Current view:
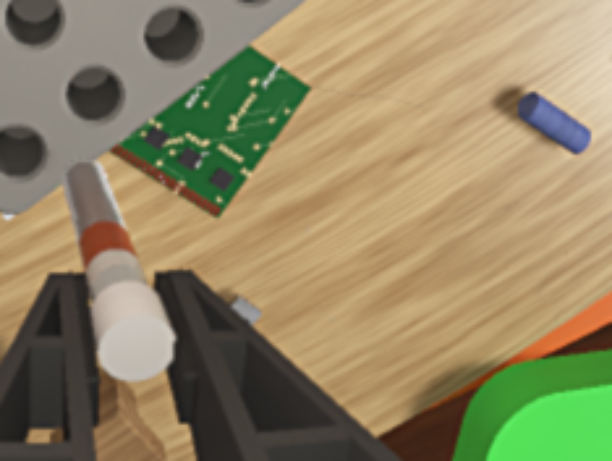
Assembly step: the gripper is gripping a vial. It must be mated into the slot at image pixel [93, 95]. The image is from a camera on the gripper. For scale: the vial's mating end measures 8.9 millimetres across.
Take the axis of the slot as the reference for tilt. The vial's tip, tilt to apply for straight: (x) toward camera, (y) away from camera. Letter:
y
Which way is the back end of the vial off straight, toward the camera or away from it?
Away from the camera, by 2°.
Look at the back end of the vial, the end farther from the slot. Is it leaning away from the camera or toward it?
Away
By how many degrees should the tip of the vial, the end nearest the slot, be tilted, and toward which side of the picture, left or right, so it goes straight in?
4° to the right
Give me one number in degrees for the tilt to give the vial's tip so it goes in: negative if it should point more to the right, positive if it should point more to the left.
-4°
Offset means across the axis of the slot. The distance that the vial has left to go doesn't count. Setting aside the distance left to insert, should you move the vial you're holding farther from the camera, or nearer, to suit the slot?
Nearer
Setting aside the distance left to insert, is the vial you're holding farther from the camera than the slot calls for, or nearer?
Farther
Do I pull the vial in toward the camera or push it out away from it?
Pull it in toward the camera, 14 mm.
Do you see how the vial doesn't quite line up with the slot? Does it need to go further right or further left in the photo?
It needs to go further right.
